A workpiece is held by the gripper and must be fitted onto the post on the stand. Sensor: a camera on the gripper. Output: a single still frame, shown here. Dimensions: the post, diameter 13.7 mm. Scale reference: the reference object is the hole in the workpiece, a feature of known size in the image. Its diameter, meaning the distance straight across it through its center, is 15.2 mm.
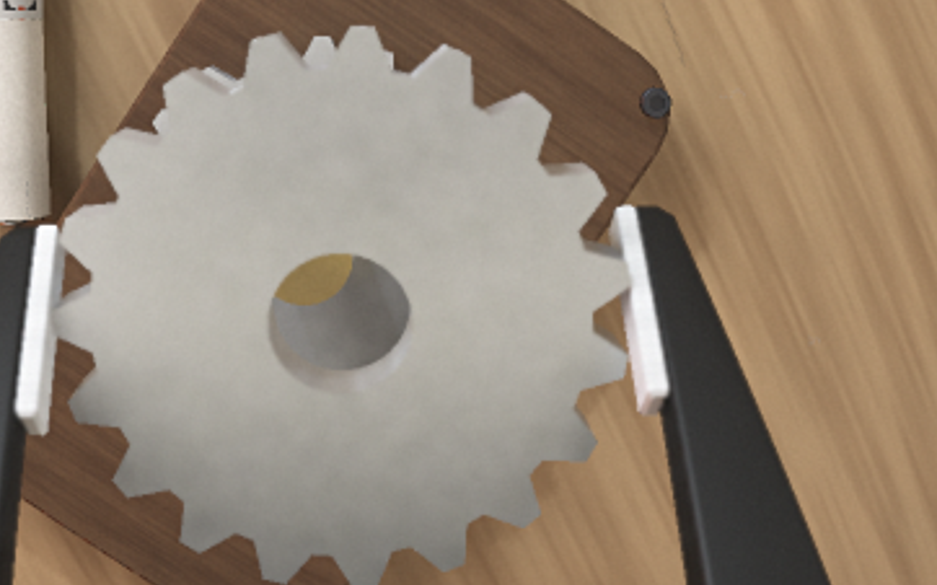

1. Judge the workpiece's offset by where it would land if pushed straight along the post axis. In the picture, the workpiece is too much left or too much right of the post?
Too much right
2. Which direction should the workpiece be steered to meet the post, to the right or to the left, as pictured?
It should be steered to the left.
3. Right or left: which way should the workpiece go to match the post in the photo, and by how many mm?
Left, 6.2 mm
